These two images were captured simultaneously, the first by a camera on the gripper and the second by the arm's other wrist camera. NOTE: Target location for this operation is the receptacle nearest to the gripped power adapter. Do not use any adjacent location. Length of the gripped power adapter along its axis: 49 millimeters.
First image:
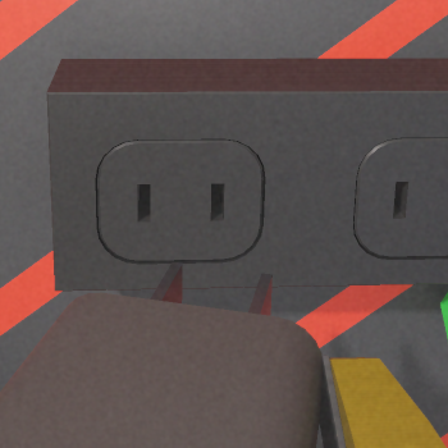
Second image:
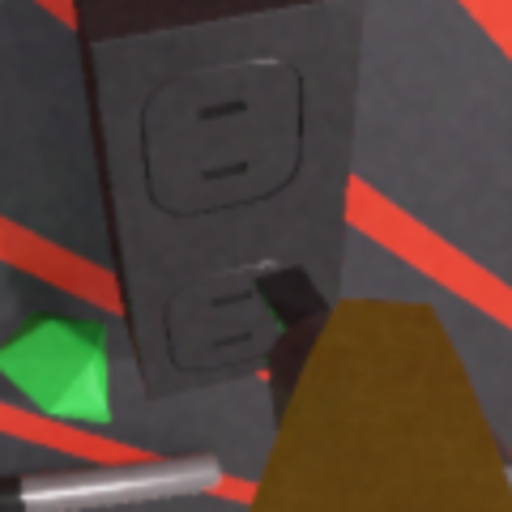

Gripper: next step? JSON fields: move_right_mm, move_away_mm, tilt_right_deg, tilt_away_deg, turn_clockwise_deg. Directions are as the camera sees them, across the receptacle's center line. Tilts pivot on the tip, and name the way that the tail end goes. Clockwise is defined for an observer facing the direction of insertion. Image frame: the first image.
{"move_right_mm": -4.9, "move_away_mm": -0.7, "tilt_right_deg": 16, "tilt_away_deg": 5, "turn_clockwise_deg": 0}
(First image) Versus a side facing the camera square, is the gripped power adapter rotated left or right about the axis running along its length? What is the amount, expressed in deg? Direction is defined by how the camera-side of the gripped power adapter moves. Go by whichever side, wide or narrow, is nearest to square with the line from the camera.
left, 20 degrees
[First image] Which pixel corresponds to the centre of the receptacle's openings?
[180, 202]
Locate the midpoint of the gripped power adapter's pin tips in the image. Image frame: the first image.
[221, 287]
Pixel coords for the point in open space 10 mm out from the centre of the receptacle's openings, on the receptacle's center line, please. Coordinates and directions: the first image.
[182, 230]
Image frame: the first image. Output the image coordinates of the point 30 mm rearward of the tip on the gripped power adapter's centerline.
[162, 425]
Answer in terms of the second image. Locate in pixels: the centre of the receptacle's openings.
[224, 141]
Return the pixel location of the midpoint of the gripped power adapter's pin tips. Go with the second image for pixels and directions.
[281, 312]
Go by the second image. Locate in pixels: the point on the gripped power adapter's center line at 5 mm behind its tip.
[295, 335]
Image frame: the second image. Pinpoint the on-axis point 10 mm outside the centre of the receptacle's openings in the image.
[244, 193]
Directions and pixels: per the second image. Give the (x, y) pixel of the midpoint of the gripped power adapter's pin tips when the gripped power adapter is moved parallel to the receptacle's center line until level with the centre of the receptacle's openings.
[223, 165]
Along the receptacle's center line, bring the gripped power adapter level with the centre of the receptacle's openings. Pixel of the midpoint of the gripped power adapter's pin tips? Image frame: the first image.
[209, 203]
